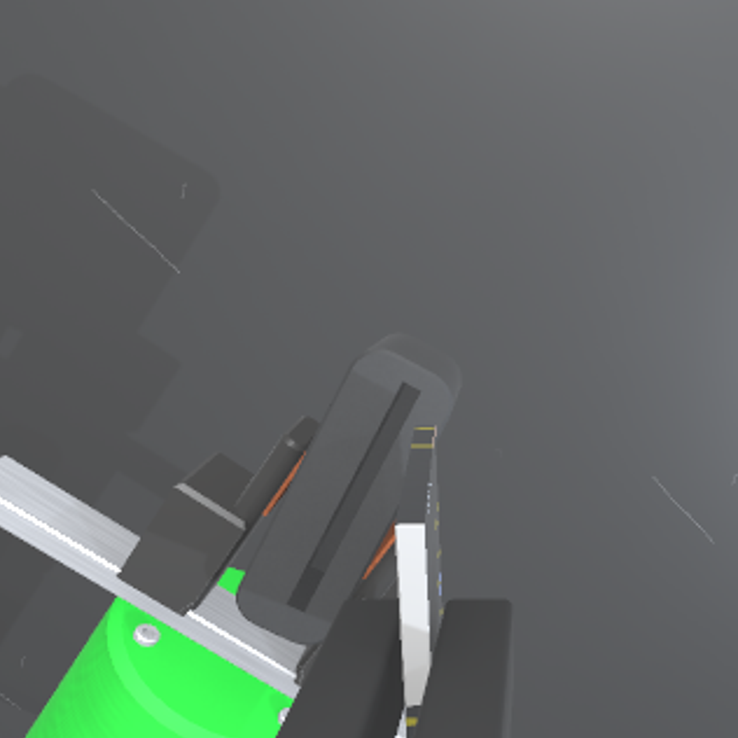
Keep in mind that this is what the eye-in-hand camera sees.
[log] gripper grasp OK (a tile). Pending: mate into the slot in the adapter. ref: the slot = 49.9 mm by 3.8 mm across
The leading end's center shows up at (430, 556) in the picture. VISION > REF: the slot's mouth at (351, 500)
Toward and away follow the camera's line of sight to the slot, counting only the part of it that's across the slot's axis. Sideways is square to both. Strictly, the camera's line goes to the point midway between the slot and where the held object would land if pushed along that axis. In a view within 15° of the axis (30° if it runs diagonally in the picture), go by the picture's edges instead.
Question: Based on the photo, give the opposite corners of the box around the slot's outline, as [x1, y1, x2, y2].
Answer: [286, 381, 421, 612]

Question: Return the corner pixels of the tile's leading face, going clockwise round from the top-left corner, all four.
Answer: (414, 426), (434, 425), (444, 674), (426, 675)

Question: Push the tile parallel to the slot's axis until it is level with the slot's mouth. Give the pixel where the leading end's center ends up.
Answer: (433, 544)

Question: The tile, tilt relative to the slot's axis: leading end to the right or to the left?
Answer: left

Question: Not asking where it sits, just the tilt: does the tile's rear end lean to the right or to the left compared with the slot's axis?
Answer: right

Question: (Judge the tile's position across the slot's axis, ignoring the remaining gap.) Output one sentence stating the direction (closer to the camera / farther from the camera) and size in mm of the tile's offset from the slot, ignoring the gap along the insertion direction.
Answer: The tile is 1.8 mm farther from the camera.

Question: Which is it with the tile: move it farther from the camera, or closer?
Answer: Move it closer to the camera, 1.8 mm.

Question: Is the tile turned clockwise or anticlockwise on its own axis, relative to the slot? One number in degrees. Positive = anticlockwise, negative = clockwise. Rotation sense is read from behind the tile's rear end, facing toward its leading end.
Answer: 29

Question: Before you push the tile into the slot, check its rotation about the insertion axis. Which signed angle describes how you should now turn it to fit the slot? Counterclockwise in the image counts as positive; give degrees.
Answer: -29°
